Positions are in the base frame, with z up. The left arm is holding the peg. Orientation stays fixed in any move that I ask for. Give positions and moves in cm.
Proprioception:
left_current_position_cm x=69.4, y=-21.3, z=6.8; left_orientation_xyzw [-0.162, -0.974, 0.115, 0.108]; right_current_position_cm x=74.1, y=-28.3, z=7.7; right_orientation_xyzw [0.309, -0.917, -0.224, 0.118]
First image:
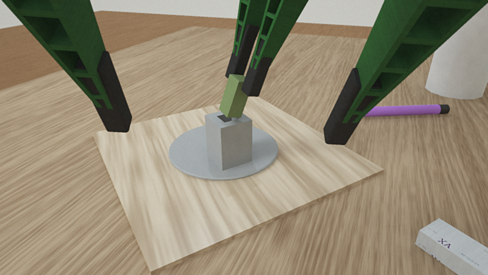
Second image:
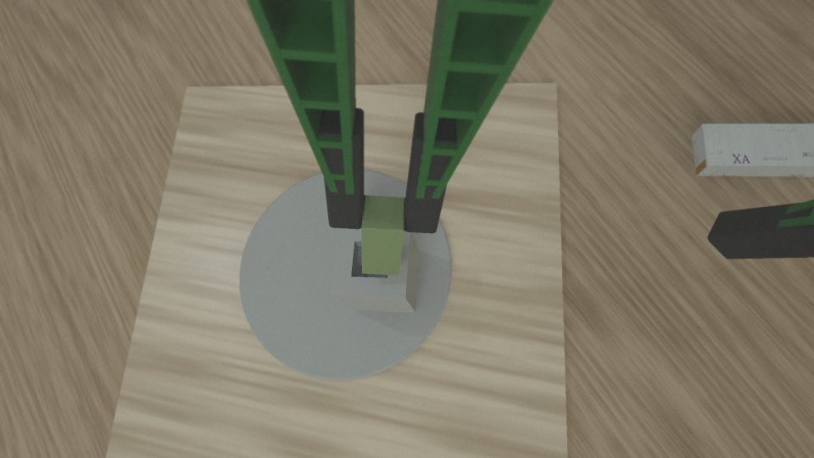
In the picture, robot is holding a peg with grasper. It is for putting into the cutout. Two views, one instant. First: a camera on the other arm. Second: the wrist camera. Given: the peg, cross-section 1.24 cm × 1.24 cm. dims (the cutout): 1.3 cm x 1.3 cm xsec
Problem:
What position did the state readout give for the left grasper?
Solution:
x=69.4, y=-21.3, z=6.8
